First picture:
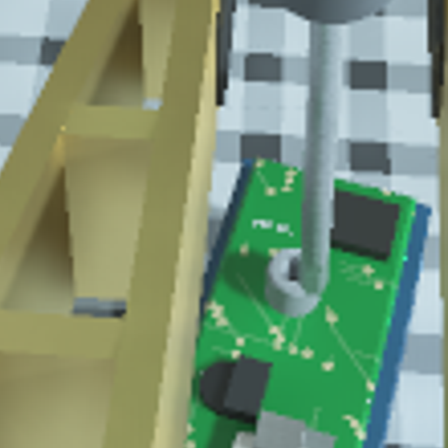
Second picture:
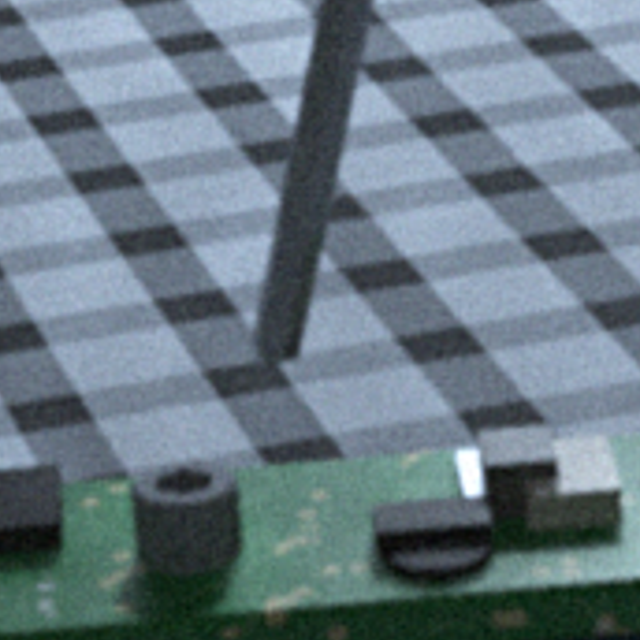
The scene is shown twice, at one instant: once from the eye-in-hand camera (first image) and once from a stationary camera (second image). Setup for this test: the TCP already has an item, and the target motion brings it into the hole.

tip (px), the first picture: [312, 283]
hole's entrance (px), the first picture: [295, 269]
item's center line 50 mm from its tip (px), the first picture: [322, 109]
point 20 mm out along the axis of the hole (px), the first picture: [305, 175]
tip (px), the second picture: [274, 354]
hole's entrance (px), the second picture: [184, 481]
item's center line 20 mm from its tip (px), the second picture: [328, 92]
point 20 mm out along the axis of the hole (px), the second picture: [161, 220]
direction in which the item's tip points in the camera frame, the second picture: [-0.20, 0.90, 0.39]
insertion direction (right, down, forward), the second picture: [0.06, 0.90, 0.43]
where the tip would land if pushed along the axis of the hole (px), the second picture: [281, 452]
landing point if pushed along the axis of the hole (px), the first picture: [308, 318]

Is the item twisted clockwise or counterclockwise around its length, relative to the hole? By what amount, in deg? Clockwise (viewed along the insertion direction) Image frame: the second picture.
Unclear from this view: probably between 6° counterclockwise and 40° counterclockwise. I'd look again from closer, or from another side.

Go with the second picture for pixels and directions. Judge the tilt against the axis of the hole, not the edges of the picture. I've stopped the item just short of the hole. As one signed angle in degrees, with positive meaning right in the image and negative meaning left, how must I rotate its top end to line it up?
-15°

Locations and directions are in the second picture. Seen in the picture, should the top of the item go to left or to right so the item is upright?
left

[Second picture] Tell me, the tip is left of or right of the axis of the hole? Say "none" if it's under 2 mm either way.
right

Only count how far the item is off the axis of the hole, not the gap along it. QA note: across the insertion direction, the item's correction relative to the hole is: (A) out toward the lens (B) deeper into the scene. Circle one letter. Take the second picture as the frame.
A

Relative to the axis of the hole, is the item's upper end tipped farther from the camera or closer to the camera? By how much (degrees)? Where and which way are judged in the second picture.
farther, 1°

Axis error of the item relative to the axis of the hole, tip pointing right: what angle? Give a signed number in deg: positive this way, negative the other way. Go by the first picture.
2

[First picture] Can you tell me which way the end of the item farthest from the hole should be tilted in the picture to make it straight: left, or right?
Right
